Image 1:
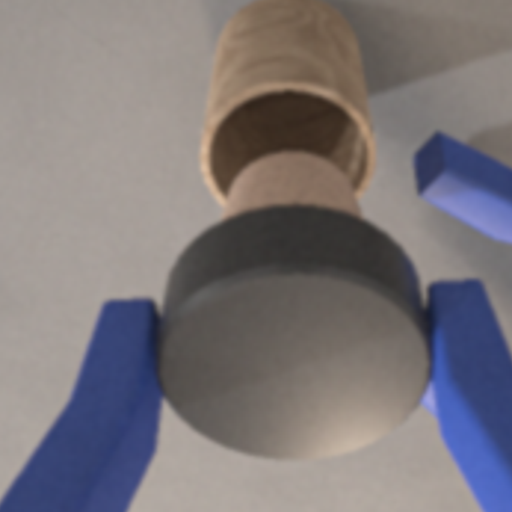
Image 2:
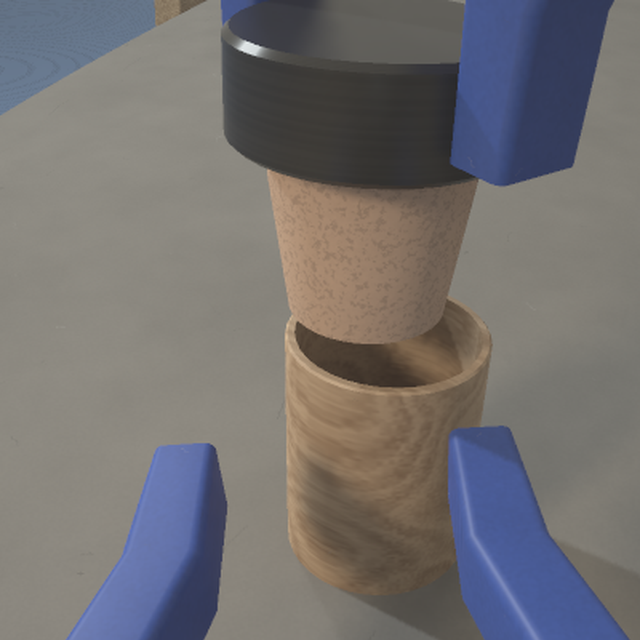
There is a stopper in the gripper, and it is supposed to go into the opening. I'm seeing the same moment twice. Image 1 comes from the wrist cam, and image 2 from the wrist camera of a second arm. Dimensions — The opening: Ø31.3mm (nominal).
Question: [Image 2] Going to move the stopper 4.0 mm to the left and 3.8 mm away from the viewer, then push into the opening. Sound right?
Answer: No. That move goes the wrong way. Shift the stopper 4.0 mm to the right and 3.8 mm away from the viewer. Then guide it straight in.
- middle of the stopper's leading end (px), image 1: (291, 206)
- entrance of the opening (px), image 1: (288, 160)
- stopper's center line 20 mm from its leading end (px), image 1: (292, 273)
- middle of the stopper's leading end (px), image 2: (366, 301)
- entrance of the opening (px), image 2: (389, 332)
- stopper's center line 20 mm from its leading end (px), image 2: (372, 185)
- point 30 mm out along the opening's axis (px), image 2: (400, 164)
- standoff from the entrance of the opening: 8.0 mm
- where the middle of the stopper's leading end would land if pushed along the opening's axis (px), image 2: (364, 343)
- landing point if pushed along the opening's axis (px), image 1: (291, 183)
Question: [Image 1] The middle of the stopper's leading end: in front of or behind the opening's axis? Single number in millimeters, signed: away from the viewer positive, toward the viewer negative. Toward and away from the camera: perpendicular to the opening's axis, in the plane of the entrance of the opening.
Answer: 5.5
